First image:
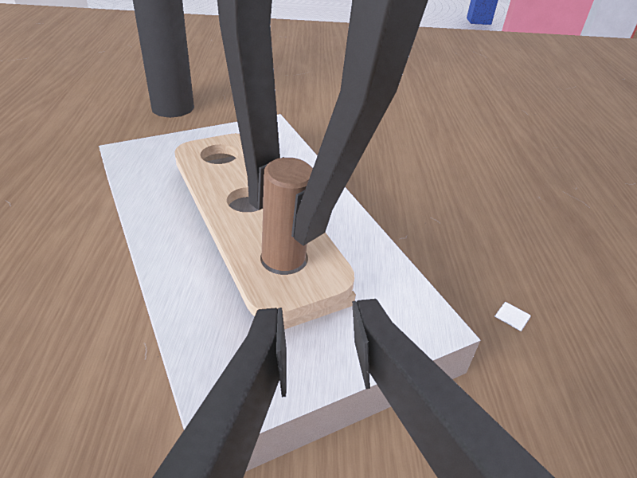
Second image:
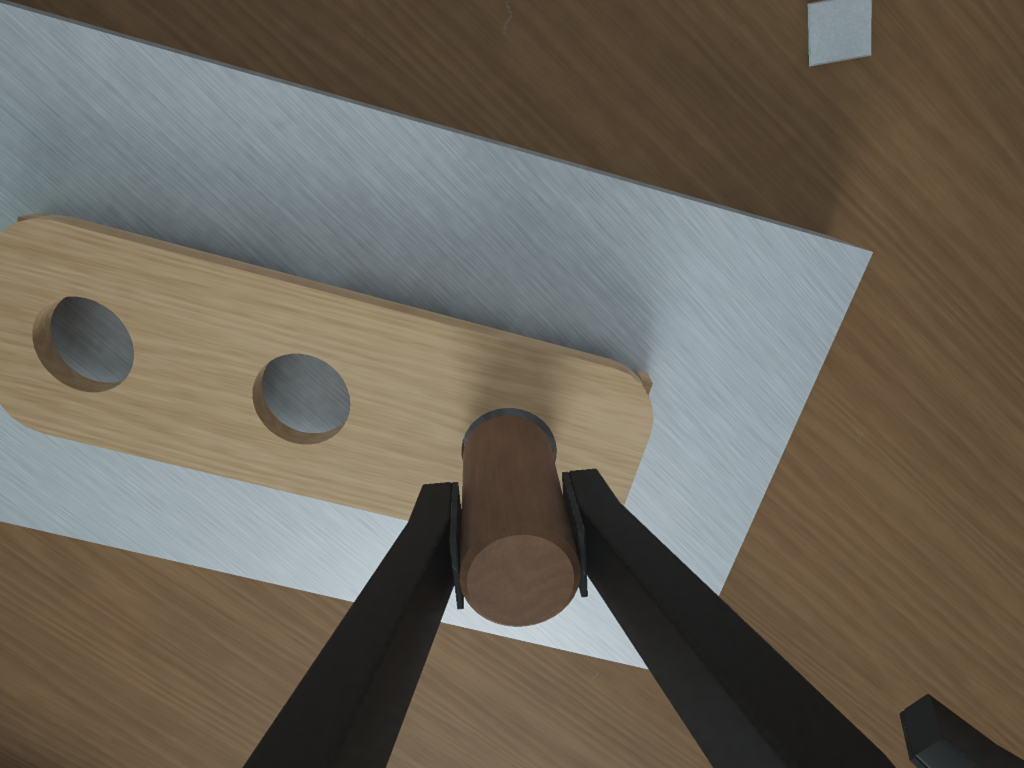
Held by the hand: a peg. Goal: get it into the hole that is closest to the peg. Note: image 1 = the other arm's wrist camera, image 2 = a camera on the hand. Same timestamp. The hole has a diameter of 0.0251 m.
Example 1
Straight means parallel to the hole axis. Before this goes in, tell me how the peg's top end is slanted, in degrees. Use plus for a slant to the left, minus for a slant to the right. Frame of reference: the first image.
-3°
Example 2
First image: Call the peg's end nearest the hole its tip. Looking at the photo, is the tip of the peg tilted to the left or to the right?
To the left.
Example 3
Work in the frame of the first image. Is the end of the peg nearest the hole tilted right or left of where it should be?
left
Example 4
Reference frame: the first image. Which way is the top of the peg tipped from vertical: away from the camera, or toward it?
toward
